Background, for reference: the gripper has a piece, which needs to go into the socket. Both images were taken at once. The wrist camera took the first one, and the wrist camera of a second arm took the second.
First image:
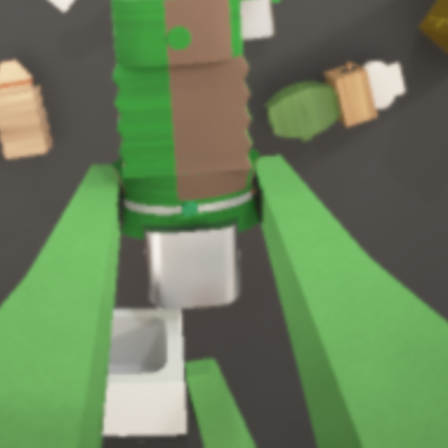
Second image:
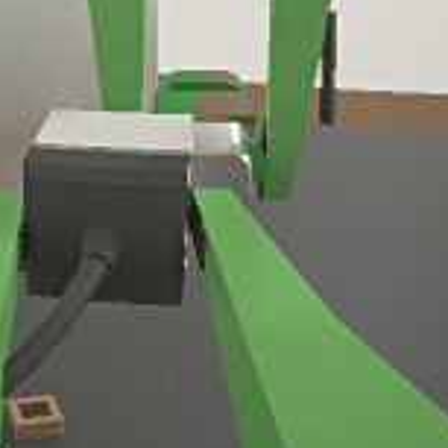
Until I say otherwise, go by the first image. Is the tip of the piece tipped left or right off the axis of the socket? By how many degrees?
right, 1 degree
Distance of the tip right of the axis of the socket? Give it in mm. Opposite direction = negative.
14
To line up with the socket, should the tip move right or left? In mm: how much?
left, 14 mm
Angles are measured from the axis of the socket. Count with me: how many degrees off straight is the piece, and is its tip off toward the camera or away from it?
2 degrees, toward the camera.
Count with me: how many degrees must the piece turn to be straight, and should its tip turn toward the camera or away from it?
2 degrees, away from the camera.
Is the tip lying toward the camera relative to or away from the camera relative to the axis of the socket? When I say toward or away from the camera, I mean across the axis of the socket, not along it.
away
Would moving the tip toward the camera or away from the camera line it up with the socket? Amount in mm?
toward, 7 mm
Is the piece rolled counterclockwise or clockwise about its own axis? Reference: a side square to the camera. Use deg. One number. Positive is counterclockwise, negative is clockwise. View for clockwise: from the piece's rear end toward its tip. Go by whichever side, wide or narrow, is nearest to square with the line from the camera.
1
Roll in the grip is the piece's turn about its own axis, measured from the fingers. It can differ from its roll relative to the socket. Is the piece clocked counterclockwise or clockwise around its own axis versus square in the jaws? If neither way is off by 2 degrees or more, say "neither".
neither
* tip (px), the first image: [193, 284]
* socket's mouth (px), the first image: [120, 344]
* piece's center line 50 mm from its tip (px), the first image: [178, 37]
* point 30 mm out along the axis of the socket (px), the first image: [107, 215]
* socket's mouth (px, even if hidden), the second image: [121, 173]
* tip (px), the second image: [204, 195]
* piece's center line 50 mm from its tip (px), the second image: [201, 108]
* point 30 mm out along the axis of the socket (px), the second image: [137, 112]
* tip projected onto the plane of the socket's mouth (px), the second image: [203, 217]
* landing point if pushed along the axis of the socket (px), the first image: [194, 316]
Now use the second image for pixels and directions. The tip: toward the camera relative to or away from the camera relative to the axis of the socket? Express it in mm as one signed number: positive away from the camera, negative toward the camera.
7
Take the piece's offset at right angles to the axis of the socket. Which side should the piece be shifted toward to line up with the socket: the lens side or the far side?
the lens side
